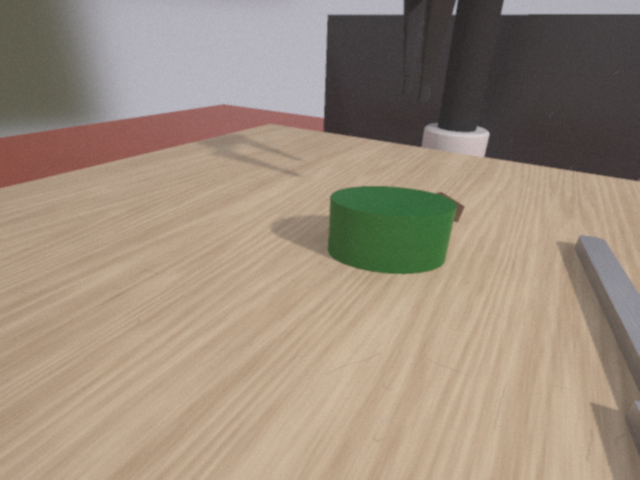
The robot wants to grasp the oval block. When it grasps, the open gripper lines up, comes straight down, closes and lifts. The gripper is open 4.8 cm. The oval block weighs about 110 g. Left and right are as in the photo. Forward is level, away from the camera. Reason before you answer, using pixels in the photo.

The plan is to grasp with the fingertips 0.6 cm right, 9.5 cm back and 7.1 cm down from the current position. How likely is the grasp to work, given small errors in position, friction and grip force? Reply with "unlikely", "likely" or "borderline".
Open fingertips: (429, 215) and (451, 247)
Their height above the table: 1.6 cm
Way in: clear.
The fingers overlap it by 2.2 cm from their tips.
They meet a corner or a slope.
That's too steep for friction to hold.
Answer: unlikely
